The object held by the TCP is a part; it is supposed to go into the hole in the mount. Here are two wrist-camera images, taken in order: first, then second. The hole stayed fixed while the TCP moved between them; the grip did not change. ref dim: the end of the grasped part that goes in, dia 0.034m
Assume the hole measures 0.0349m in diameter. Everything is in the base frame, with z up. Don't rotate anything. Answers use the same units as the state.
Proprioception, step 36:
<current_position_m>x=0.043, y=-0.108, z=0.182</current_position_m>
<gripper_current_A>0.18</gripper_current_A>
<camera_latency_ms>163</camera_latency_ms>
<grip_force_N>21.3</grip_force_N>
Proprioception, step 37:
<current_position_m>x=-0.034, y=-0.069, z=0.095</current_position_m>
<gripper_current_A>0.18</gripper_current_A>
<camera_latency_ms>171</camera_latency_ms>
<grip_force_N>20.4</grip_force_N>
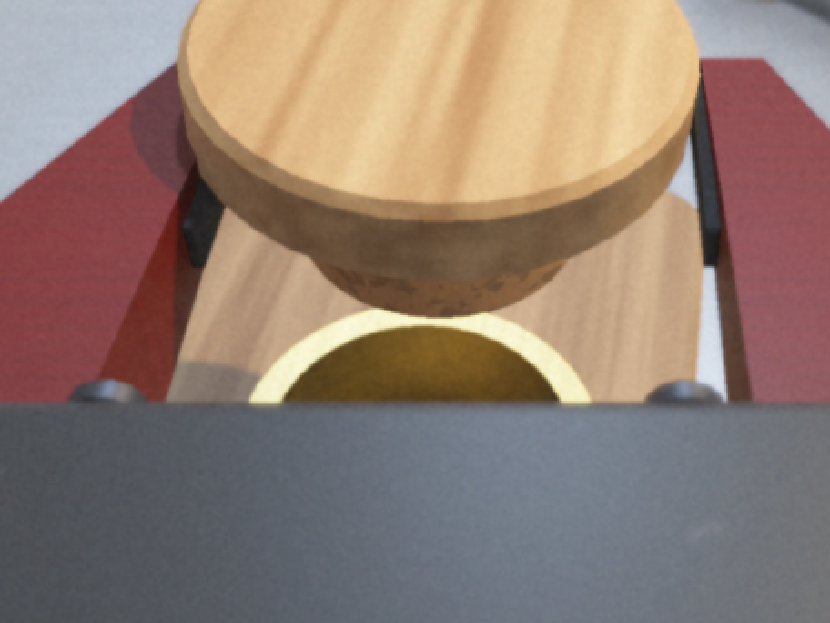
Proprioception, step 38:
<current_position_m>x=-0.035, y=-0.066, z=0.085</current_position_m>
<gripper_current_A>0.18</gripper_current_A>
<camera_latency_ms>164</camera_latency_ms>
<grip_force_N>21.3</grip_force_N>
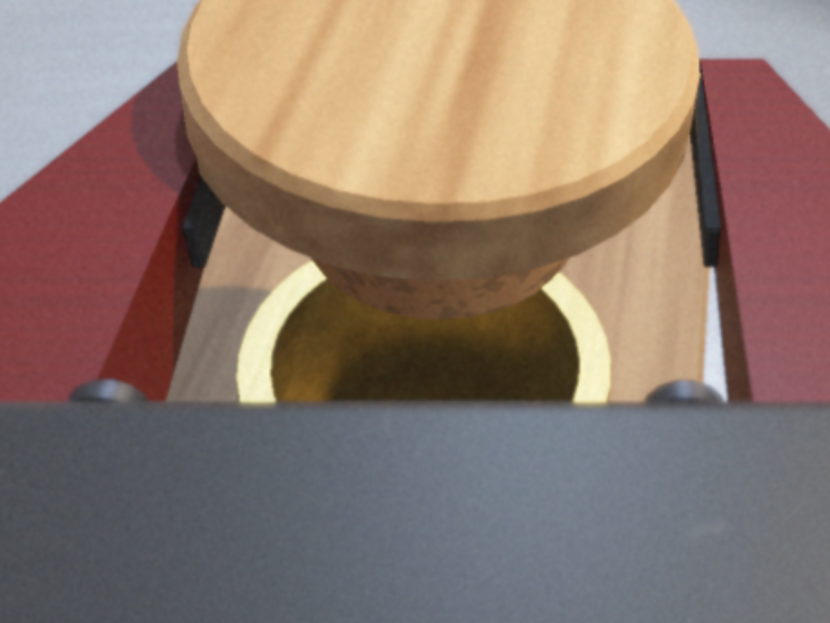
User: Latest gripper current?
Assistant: 0.18 A
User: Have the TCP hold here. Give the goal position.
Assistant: x=-0.035, y=-0.066, z=0.085
